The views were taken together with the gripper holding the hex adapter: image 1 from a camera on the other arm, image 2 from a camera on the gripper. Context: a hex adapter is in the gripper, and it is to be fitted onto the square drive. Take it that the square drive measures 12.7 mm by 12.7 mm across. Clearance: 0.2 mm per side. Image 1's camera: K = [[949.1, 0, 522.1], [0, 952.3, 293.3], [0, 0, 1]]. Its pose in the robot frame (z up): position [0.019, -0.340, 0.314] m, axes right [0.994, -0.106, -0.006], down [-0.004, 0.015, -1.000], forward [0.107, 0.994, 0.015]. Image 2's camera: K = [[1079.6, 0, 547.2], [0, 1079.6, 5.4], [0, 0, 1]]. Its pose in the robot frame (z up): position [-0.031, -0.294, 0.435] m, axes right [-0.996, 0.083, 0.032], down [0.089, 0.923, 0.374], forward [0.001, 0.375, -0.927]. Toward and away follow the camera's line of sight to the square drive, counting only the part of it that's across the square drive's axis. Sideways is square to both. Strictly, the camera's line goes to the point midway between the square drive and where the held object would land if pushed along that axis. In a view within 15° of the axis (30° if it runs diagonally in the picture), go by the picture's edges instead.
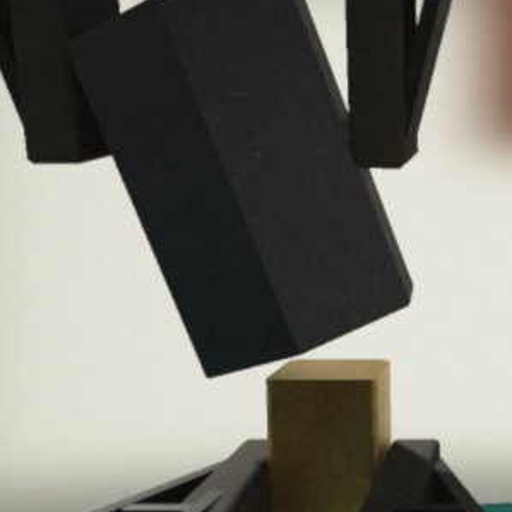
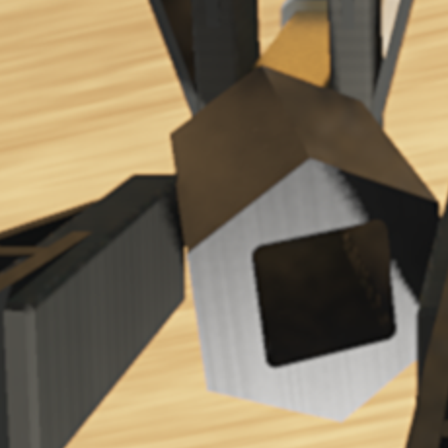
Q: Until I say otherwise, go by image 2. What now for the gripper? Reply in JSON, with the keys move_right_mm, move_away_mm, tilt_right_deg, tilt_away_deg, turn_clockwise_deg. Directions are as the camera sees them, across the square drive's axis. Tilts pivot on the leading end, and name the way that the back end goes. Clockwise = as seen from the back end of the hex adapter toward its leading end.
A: {"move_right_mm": -1.6, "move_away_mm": 0.4, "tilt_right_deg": -15, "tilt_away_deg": 13, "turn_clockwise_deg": 4}

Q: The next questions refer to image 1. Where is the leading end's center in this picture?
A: (317, 331)

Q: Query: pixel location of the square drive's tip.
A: (330, 369)

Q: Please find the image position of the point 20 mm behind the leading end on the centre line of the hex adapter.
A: (254, 172)

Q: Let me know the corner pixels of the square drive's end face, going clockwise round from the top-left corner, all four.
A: (263, 380), (290, 359), (391, 359), (375, 380)

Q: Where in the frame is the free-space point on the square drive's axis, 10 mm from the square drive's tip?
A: (329, 286)

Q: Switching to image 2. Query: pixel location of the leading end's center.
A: (274, 167)

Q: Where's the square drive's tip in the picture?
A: (269, 150)

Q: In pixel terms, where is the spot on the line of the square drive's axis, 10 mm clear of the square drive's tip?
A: (252, 180)

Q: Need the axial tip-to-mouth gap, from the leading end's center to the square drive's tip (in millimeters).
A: 4.5 mm

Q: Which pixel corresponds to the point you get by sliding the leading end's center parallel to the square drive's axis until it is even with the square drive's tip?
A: (281, 153)

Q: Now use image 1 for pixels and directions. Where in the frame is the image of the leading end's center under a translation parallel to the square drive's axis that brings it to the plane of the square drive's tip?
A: (318, 368)

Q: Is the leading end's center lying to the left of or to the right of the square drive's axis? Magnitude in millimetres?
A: left, 1.5 mm
